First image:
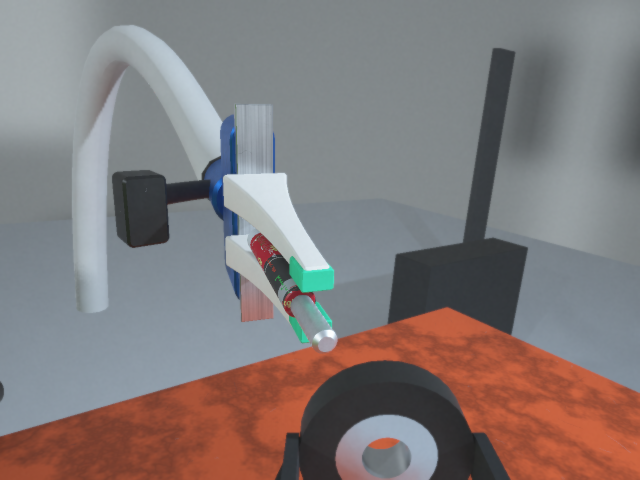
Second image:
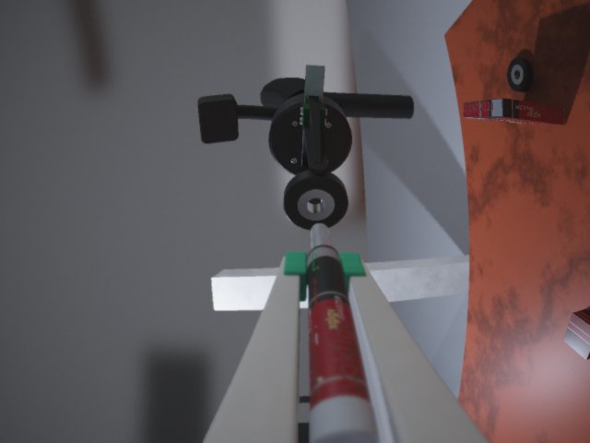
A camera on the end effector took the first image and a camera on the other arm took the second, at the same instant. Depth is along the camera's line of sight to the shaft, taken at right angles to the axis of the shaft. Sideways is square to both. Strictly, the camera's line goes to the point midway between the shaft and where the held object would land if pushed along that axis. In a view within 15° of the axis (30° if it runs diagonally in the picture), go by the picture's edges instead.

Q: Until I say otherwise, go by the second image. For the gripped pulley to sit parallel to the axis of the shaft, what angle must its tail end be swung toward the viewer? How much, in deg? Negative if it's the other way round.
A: -18
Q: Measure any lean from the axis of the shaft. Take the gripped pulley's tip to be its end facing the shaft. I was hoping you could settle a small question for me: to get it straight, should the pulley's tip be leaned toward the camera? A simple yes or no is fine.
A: Yes
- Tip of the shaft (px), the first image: [326, 344]
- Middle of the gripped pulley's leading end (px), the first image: [381, 430]
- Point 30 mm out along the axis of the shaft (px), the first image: [362, 401]
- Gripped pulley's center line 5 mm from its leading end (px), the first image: [384, 444]
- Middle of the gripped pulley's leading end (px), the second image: [316, 205]
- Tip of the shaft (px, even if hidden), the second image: [319, 230]
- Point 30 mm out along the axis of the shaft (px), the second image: [316, 211]
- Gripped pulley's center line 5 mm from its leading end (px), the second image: [315, 201]
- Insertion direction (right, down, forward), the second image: [-0.02, 0.33, -0.94]
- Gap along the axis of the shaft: 41 mm
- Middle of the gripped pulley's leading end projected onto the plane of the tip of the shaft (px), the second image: [319, 230]
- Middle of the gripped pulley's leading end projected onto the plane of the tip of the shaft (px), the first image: [326, 344]
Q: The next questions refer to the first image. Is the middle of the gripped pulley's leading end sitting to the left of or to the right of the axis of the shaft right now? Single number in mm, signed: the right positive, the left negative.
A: 0
